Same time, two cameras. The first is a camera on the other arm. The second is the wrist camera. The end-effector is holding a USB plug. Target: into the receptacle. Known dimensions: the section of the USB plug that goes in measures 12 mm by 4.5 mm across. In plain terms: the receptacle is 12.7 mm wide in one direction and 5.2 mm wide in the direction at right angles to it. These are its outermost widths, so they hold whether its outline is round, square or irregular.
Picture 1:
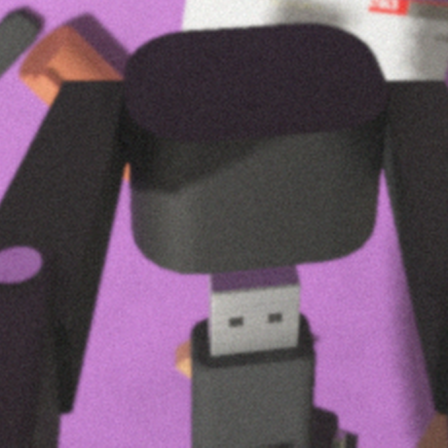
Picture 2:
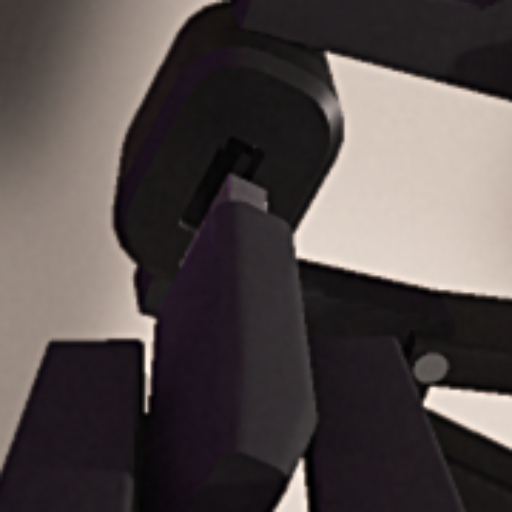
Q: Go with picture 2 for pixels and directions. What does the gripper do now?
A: Shift the USB plug 0.6 mm farther from the camera. Then slide it straight in.
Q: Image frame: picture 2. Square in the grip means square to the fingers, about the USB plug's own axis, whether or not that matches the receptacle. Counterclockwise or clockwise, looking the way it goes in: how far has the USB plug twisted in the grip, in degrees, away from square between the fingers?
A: clockwise, 27 degrees
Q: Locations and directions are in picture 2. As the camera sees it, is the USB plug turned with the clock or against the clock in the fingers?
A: with
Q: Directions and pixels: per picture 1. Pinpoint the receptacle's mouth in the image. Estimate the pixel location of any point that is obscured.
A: (260, 210)
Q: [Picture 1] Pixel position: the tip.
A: (254, 275)
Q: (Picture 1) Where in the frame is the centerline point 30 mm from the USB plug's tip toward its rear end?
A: (249, 423)
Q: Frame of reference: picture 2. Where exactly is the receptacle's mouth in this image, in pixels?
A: (221, 188)
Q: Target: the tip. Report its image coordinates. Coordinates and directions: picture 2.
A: (222, 226)
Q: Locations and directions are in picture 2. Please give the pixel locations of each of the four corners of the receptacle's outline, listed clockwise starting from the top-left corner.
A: (226, 133), (266, 152), (217, 242), (177, 224)
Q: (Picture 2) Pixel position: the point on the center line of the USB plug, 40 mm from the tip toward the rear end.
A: (226, 436)
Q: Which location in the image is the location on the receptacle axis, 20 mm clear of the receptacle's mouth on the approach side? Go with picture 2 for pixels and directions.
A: (224, 267)
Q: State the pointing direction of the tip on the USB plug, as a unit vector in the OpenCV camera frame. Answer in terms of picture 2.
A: [0.01, -0.30, 0.95]
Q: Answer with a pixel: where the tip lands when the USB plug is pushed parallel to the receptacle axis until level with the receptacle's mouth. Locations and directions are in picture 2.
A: (221, 183)
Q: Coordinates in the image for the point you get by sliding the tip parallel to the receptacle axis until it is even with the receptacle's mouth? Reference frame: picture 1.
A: (256, 209)
